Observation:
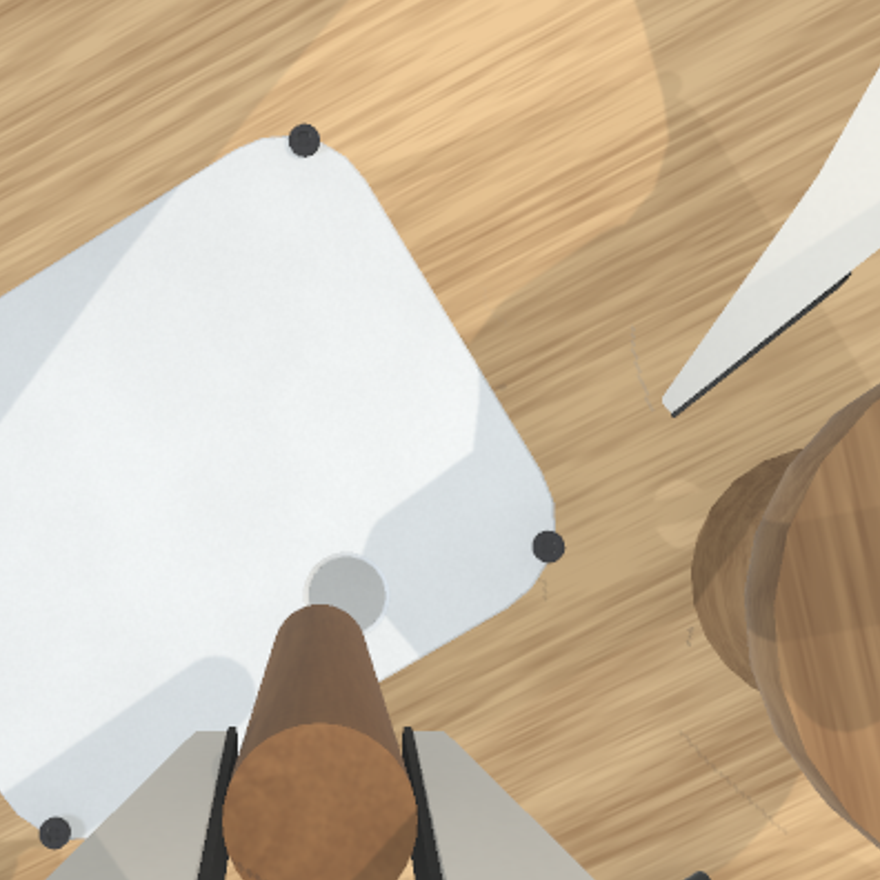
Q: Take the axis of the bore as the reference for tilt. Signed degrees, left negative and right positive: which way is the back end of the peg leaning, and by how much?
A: +6°
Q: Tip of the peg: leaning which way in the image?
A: Left
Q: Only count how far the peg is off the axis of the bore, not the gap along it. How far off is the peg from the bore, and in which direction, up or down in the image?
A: 4.9 mm down
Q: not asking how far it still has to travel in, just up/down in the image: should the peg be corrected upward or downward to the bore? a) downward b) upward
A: b
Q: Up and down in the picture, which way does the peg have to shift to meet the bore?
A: Up
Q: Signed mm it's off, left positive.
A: 0.6 mm
